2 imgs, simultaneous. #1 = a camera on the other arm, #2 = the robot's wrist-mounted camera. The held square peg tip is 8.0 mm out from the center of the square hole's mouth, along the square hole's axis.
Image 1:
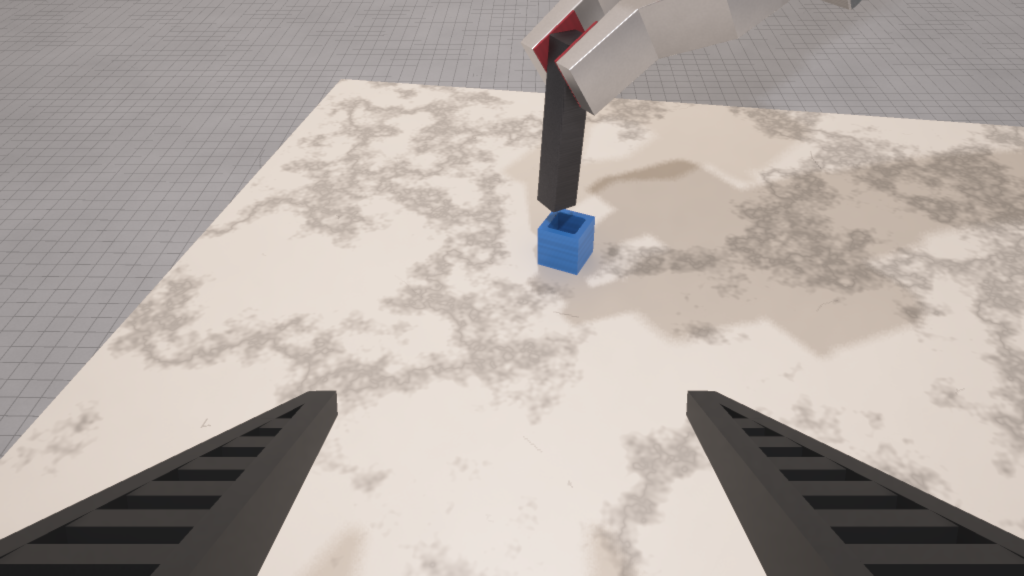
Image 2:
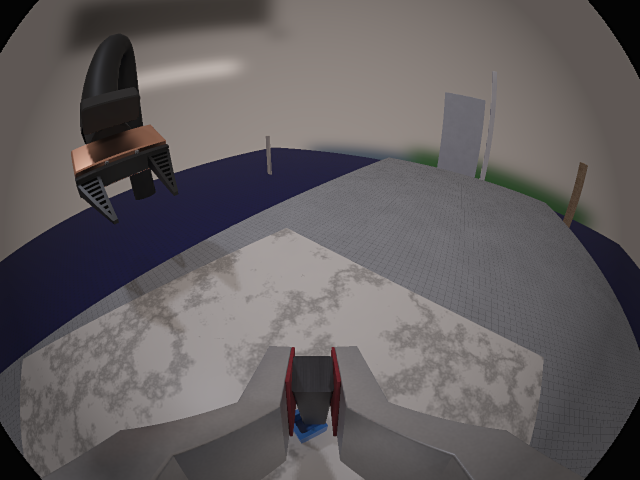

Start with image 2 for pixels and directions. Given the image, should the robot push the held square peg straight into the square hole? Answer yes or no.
No. Swing the held square peg's top 4 degrees up in the image, pivoting on its tip. Turn it 31 degrees counterclockwise, as seen from its top. Move the held square peg 5 mm left and 2 mm down in the image. Then guide it straight in.
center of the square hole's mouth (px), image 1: (566, 222)
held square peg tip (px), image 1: (556, 202)
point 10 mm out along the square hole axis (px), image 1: (567, 201)
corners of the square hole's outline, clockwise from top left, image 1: (558, 211), (586, 218), (574, 234), (546, 226)
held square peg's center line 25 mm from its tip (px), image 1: (561, 144)
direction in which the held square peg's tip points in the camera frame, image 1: [-0.05, 0.79, 0.61]
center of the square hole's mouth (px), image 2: (306, 420)
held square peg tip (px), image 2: (314, 414)
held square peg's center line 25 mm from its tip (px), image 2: (314, 404)
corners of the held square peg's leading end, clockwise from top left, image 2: (303, 404), (325, 404), (325, 424), (303, 424)
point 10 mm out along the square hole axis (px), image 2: (305, 416)
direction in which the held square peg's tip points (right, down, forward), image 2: [0.01, 0.82, 0.57]
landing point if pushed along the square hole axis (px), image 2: (314, 417)
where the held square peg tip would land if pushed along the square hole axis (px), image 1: (556, 218)
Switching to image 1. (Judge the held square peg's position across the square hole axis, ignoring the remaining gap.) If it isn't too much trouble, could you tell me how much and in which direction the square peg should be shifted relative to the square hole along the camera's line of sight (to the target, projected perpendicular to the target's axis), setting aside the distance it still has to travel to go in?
3 mm toward the camera
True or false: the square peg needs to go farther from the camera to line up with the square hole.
False
